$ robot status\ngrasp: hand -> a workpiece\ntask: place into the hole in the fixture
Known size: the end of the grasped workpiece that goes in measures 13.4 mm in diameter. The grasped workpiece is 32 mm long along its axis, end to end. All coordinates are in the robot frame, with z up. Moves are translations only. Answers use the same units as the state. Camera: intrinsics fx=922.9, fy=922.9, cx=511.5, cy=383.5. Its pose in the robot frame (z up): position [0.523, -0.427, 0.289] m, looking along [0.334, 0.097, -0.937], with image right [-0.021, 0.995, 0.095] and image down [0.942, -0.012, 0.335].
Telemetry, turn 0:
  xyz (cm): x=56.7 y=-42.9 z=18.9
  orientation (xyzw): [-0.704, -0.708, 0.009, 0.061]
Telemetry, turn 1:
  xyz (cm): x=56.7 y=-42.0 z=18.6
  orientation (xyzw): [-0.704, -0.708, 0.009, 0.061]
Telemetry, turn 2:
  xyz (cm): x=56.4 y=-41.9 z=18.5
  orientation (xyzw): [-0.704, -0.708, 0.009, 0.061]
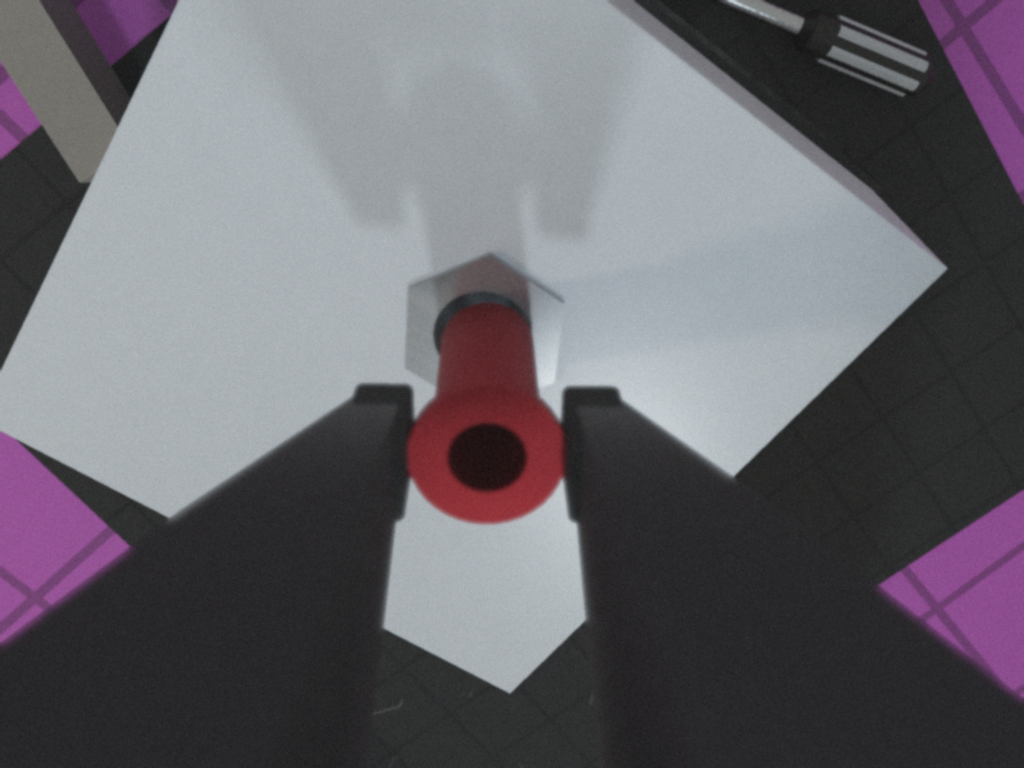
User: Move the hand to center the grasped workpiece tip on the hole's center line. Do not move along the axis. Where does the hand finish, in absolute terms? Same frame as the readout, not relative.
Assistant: x=56.4 y=-42.0 z=18.5
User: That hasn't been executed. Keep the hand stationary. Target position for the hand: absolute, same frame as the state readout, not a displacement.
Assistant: x=56.4 y=-41.9 z=18.5
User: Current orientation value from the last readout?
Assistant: [-0.704, -0.708, 0.009, 0.061]
